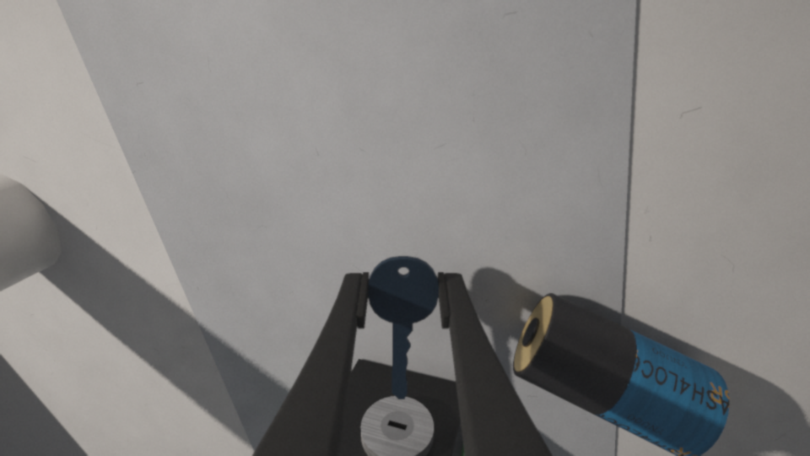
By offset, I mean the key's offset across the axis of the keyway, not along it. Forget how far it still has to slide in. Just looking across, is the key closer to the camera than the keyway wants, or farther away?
farther away
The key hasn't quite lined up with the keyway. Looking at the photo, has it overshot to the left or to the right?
It has overshot to the right.
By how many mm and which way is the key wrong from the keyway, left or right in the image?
2 mm right
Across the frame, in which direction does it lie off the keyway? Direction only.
right
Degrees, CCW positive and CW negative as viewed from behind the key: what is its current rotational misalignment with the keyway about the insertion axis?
17.8°
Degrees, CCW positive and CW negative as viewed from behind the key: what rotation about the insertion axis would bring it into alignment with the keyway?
-17.8°
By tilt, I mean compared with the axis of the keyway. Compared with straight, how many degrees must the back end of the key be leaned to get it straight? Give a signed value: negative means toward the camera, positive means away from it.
-9.7°
